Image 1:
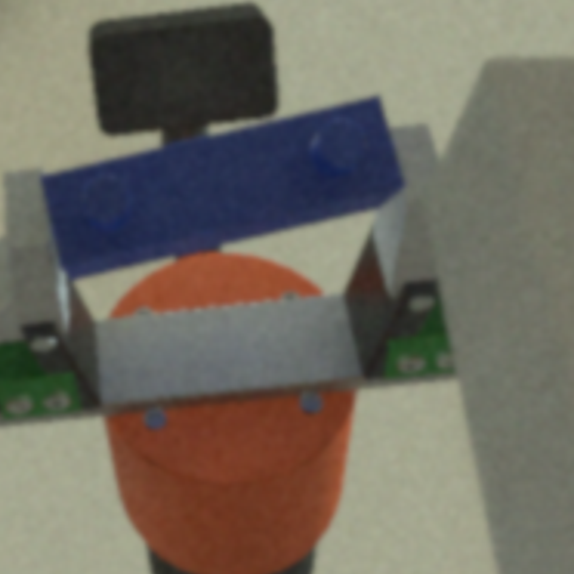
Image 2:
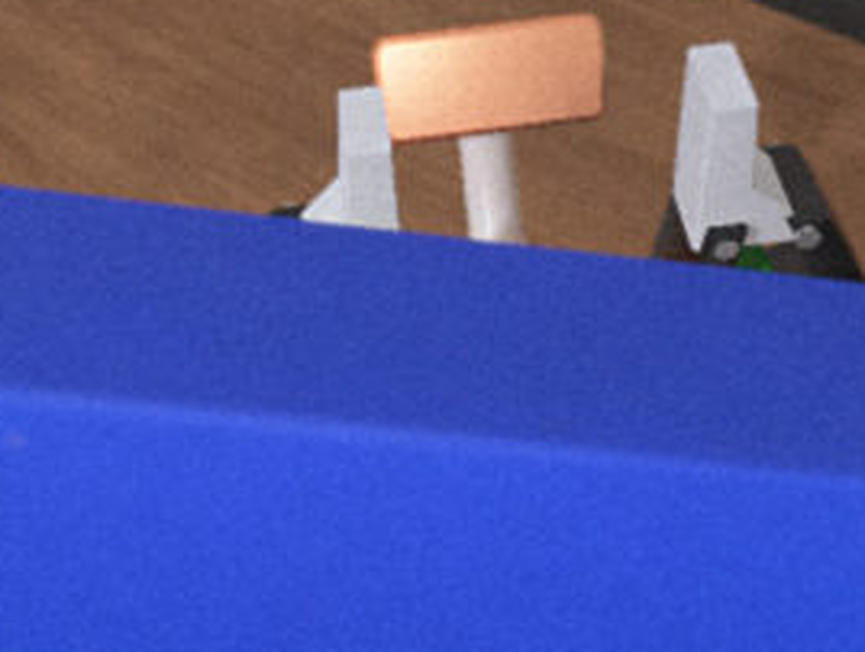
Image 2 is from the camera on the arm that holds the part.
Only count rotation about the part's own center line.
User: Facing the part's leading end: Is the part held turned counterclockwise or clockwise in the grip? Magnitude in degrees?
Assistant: Counterclockwise, 7°

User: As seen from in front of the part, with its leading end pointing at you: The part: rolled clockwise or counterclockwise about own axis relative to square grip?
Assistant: Counterclockwise

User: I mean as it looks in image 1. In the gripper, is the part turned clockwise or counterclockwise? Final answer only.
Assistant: Counterclockwise
